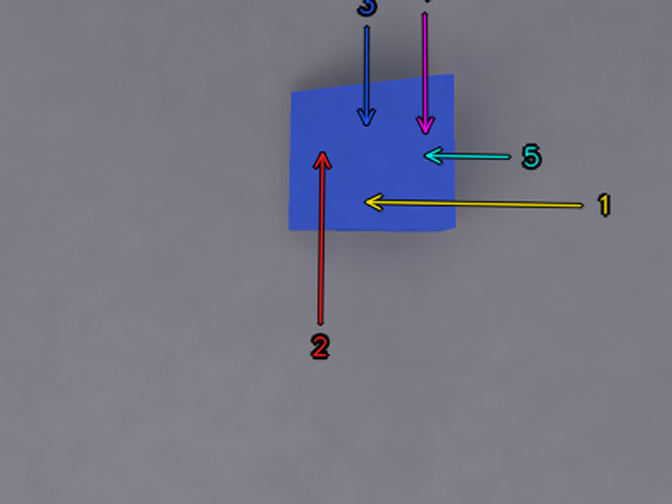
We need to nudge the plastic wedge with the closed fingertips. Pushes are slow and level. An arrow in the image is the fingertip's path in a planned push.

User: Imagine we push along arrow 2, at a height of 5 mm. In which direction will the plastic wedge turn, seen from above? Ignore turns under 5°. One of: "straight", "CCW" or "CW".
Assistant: CW
